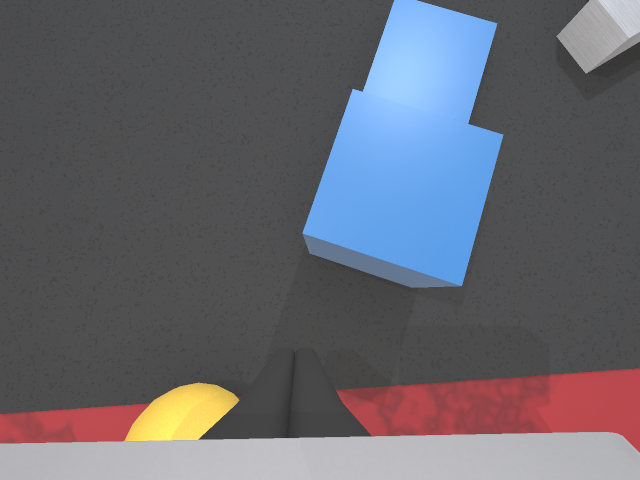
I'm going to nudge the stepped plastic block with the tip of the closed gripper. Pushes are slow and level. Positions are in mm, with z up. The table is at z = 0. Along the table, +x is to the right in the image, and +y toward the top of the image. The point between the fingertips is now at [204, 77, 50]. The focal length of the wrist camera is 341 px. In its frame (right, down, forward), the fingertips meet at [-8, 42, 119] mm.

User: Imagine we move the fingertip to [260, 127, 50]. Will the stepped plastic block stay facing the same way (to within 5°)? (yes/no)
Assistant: no

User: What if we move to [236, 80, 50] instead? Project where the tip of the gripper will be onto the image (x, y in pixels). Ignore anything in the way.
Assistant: [388, 349]

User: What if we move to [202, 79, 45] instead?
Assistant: [291, 350]

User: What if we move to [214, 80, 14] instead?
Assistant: [324, 335]

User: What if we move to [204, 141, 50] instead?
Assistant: [299, 181]
